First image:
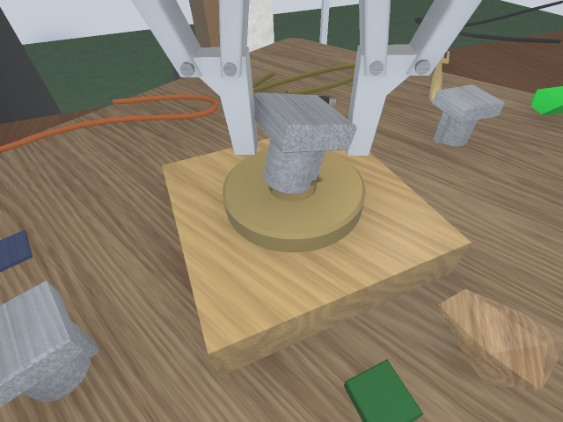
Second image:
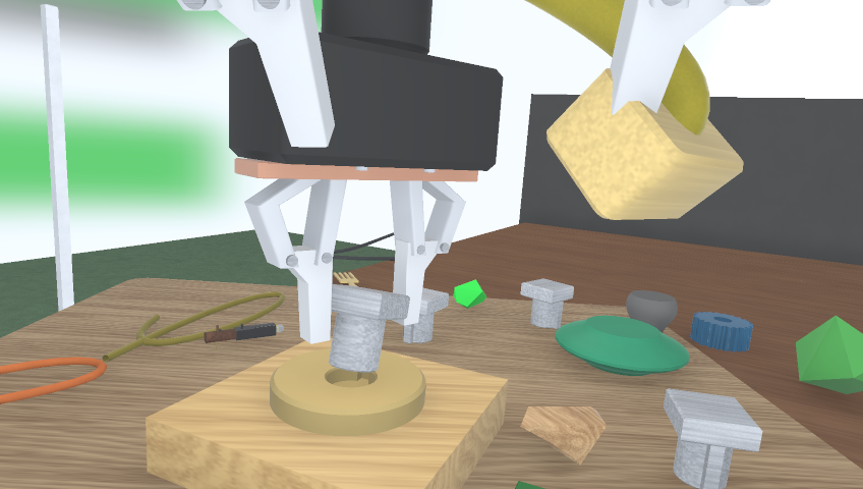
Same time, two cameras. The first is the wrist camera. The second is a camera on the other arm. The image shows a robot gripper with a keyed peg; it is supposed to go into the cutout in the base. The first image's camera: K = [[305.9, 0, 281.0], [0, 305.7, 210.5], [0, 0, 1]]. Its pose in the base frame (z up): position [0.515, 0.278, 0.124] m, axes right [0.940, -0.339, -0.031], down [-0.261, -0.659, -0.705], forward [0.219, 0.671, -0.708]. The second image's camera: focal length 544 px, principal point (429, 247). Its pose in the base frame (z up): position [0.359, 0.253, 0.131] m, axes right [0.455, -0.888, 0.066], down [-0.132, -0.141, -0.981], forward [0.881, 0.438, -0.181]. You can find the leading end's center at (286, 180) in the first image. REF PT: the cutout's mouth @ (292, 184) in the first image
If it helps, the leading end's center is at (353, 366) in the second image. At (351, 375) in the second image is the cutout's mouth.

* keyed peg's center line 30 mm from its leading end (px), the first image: (301, 120)
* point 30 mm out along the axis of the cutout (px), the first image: (292, 130)
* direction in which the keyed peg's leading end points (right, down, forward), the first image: [-0.20, 0.76, 0.62]
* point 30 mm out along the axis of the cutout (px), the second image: (353, 313)
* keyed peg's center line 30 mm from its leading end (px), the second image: (364, 300)
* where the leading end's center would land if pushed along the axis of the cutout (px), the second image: (352, 381)
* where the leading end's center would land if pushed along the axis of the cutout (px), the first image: (286, 191)
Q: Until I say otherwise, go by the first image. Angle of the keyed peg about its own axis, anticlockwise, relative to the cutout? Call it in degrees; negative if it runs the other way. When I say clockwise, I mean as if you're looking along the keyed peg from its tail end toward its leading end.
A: 2
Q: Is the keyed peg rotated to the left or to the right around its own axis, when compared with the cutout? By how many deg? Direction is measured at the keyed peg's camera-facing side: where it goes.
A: right, 2°
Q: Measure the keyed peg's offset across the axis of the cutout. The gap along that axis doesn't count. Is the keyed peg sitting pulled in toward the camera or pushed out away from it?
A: Pulled in toward the camera, 5.3 mm.
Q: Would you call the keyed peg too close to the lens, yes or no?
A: Yes
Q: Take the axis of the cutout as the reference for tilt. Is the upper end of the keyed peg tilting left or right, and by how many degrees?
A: Right, 13 degrees
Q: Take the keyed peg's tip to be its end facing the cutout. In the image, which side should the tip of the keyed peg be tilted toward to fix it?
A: Right
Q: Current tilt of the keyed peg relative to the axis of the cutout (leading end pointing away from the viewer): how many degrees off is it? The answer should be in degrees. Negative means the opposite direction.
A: -6
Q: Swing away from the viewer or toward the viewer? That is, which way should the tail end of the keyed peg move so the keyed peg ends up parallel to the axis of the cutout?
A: toward
